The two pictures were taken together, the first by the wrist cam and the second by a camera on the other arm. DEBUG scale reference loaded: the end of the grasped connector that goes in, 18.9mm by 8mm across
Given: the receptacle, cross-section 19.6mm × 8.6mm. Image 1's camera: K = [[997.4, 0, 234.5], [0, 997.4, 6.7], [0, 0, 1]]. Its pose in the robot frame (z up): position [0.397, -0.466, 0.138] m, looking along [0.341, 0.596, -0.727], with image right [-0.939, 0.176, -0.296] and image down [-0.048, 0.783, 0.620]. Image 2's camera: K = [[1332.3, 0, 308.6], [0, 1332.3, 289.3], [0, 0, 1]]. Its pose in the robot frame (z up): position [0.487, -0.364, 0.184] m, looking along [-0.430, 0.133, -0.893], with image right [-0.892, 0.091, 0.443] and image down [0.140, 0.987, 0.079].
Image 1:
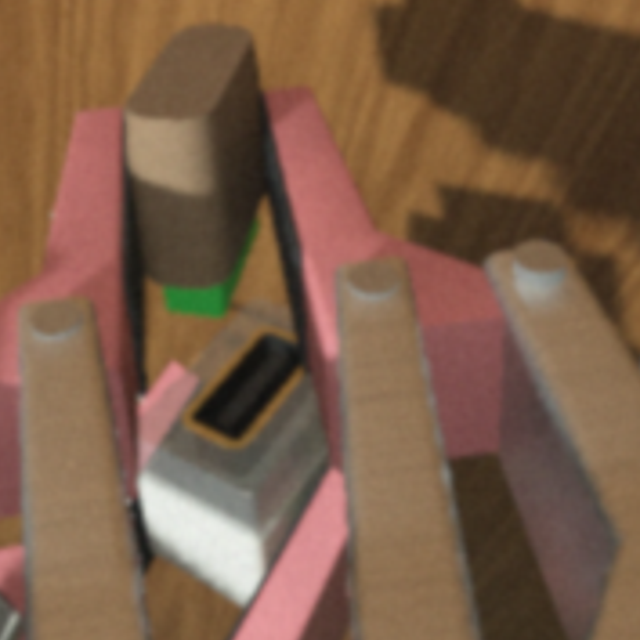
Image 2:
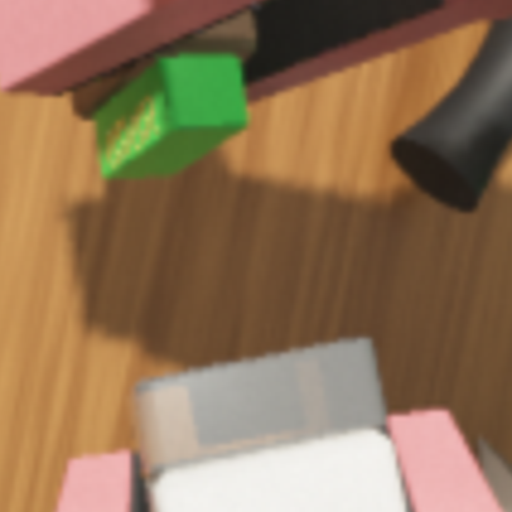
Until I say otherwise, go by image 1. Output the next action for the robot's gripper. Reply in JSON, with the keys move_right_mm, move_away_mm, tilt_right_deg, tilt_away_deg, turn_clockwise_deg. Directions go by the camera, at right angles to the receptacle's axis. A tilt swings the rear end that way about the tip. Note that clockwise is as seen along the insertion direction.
{"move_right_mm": 3.1, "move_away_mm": 0.2, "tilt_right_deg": -1, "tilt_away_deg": 1, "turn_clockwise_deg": 20}
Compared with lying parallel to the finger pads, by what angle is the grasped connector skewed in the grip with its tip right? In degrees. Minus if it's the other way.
0
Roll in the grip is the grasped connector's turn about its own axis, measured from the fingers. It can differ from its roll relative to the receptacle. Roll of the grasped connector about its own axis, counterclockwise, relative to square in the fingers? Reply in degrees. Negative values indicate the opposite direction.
-20
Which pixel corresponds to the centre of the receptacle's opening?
(252, 383)
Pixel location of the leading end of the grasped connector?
(215, 267)
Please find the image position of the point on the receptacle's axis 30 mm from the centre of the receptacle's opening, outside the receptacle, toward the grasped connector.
(231, 205)
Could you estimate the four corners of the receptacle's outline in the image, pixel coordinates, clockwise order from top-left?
(265, 329), (315, 349), (238, 444), (186, 419)
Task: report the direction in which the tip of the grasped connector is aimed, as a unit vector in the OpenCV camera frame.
[0.08, 0.91, 0.41]
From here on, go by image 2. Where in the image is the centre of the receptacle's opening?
(236, 369)
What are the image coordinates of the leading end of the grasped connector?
(173, 154)
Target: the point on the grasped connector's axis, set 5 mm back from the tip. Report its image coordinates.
(164, 103)
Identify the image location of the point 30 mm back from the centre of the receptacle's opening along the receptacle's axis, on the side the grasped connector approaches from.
(177, 65)
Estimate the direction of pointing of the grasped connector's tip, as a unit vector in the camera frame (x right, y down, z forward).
[0.18, 0.98, -0.09]
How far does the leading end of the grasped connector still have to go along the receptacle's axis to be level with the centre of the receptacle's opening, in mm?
20.9 mm
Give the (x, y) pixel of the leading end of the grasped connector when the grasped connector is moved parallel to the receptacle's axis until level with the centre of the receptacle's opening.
(215, 372)
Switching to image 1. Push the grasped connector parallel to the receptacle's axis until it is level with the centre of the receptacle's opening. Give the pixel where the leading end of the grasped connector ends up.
(231, 387)
